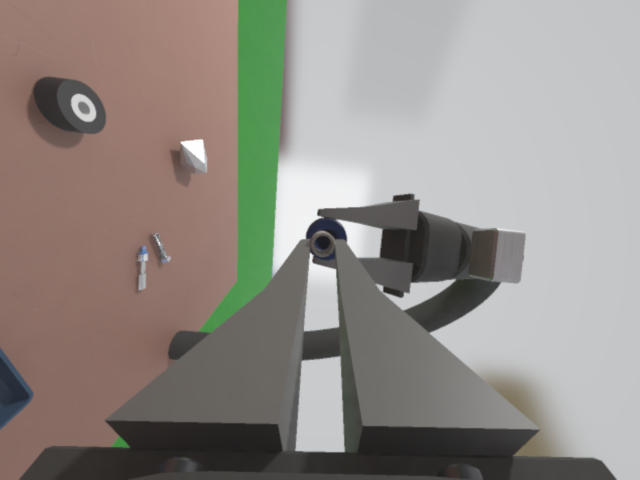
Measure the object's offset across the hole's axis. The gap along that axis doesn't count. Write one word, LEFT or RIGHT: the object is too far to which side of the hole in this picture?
LEFT

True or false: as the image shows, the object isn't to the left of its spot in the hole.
False
